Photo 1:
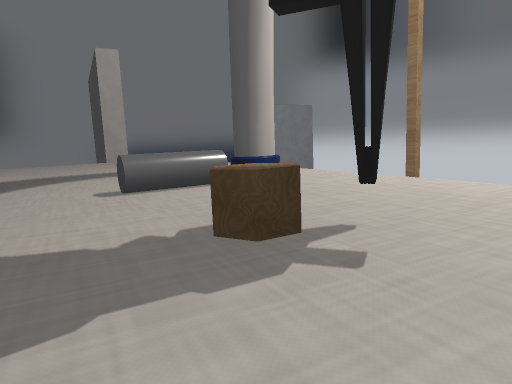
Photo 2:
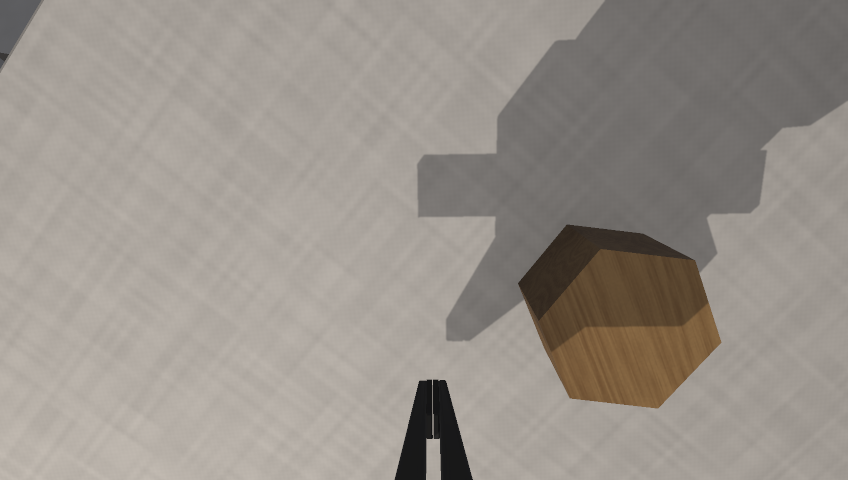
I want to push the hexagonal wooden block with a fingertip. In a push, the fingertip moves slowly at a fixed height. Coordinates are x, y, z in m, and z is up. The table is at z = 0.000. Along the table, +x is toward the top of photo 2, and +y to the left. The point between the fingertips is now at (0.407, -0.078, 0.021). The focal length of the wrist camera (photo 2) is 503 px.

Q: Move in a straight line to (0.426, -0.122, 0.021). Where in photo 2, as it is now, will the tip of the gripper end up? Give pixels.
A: (585, 330)

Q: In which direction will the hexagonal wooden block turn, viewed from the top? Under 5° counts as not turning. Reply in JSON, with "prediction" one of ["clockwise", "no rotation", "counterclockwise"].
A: {"prediction": "no rotation"}

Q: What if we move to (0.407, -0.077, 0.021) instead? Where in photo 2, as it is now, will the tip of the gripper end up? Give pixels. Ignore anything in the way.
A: (429, 390)

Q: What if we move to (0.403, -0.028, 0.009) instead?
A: (278, 382)

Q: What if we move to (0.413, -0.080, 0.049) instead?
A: (445, 429)

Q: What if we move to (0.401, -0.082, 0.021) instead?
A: (448, 409)

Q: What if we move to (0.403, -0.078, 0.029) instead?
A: (432, 417)
